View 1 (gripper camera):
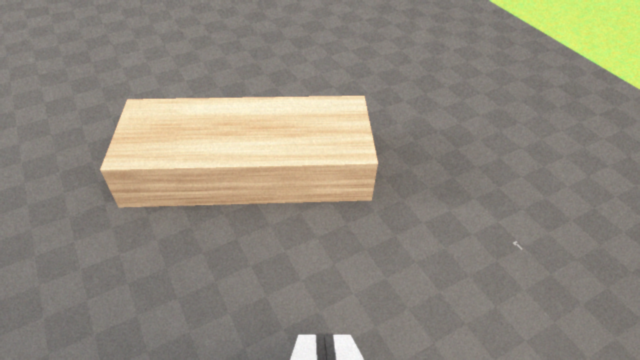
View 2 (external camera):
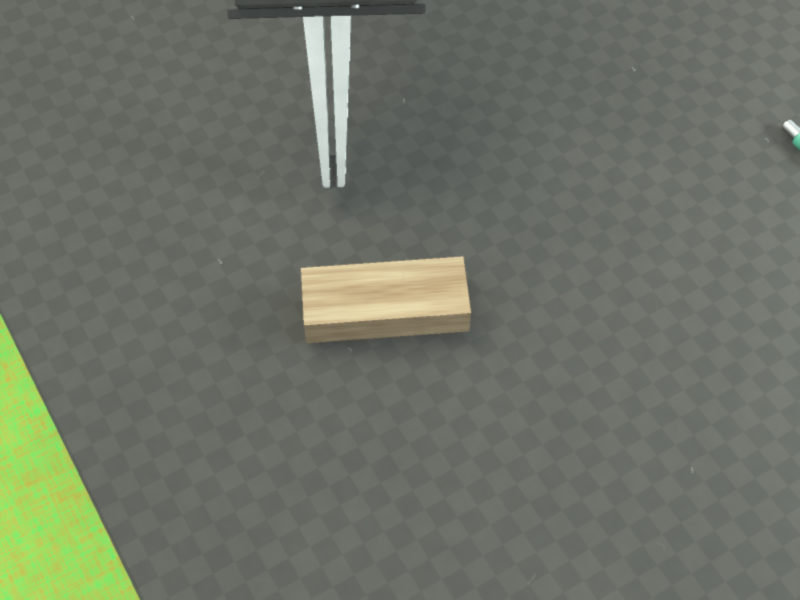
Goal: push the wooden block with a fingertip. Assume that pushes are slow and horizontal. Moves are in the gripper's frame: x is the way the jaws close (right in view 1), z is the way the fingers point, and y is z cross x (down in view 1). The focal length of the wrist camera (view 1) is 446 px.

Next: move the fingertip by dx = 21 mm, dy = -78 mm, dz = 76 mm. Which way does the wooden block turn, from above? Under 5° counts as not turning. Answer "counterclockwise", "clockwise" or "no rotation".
counterclockwise
